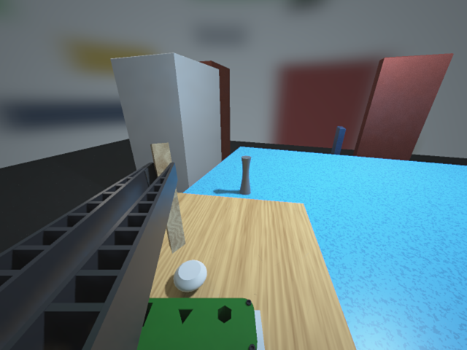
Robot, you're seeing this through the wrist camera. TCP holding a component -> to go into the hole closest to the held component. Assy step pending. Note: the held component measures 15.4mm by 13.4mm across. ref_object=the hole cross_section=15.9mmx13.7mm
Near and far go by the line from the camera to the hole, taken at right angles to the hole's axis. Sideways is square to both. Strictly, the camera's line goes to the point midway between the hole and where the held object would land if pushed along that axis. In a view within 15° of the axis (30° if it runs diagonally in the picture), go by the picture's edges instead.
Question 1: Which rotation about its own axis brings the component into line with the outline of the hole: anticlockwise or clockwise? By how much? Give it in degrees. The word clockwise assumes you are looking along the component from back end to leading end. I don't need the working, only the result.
0°
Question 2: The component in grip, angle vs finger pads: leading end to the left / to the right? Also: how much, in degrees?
Right, 6°
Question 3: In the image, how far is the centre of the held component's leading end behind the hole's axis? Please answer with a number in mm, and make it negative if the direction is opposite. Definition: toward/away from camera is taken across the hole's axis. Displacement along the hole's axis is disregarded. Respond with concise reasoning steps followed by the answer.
Leading end at (175, 247), hole at (184, 313)
Gap along the axis ≈ 86.2 mm
Pushed straight in, it lands at (186, 306)
Its miss has a component of 6.3 px away from the viewer
Scale that way ≈ 0.95 px/mm
Offset = 6.3 / 0.95 = 6.6 mm
So: 6.6
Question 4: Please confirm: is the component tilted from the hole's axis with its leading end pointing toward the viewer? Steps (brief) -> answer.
If it were straight, the component would be seen about 47° from end-on
It's seen about 60° from end-on
Its back end leans 60 - 47 = 13° away from the viewer, so its leading end points toward the viewer
So: Yes
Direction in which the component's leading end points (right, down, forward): [0.10, 0.98, 0.19]
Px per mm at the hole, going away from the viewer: 1.0
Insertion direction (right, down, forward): [0.00, 0.92, 0.40]
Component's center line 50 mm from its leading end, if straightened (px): (167, 199)
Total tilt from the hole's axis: 13°
